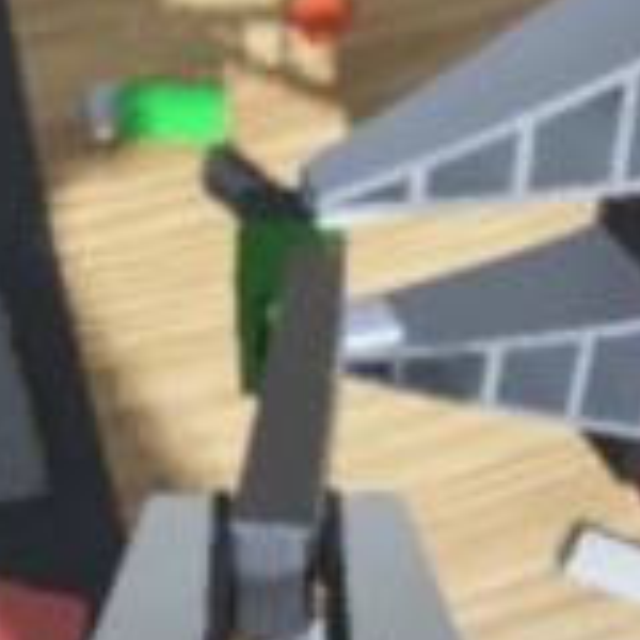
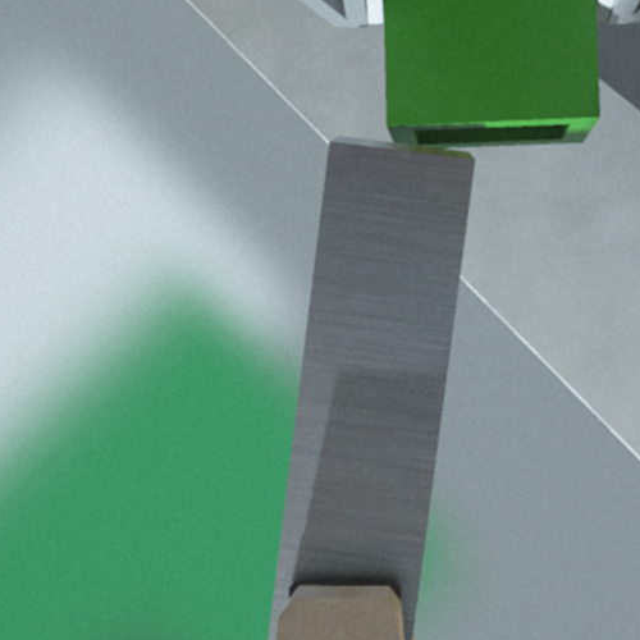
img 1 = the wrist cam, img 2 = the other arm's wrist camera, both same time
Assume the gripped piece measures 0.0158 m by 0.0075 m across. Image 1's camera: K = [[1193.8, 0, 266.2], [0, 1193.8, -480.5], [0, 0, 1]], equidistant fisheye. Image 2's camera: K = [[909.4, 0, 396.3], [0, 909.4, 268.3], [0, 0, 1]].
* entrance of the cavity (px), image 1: x=289, y=340
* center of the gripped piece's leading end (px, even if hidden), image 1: x=318, y=296
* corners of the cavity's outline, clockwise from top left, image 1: x=254, y=295, x=321, y=294, x=323, y=381, x=258, y=382
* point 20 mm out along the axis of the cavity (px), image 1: x=289, y=438
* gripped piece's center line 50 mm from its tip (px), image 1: x=279, y=533
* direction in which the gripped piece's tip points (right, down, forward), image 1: [0.11, 0.12, 0.99]
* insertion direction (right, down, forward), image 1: [0.01, -0.04, 1.00]
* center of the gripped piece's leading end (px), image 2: x=404, y=146
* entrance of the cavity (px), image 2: x=490, y=134
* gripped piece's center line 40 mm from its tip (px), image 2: x=360, y=498
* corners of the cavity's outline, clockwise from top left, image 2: x=413, y=130, x=570, y=123, x=562, y=139, x=417, y=145
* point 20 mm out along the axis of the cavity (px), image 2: x=495, y=309
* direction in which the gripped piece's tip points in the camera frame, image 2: [0.13, -0.99, -0.05]
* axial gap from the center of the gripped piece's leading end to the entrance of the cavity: 1.7 mm
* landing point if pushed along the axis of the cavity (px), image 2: x=404, y=131
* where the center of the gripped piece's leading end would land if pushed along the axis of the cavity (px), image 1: x=318, y=288
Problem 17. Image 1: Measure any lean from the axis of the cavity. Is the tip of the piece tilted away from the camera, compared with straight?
Yes
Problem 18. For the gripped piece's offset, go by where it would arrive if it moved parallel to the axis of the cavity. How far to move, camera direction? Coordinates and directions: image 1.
9.6 mm away from the camera.
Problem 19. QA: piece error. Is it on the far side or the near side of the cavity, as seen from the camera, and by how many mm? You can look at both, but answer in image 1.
Near side, 9.6 mm
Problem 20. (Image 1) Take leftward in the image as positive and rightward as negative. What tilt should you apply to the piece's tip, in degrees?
5°
